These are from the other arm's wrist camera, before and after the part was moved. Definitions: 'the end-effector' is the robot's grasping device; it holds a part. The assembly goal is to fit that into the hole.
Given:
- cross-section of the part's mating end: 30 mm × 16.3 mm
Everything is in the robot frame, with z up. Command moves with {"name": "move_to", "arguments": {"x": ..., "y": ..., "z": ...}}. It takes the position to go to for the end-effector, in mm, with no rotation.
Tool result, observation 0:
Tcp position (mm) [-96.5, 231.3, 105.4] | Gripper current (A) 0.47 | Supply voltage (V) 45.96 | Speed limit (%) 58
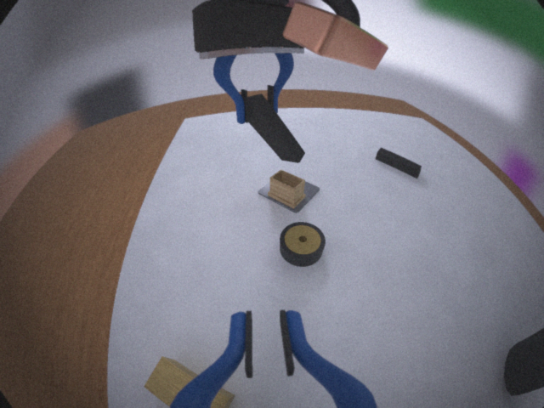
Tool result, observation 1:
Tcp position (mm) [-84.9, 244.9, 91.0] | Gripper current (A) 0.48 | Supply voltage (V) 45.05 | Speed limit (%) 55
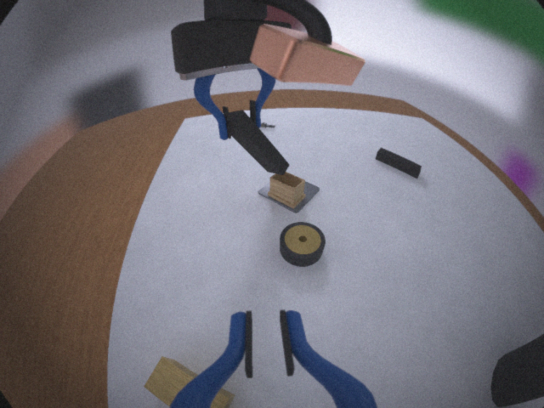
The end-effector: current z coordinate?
91.0 mm
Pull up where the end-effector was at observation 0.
[-96.5, 231.3, 105.4]
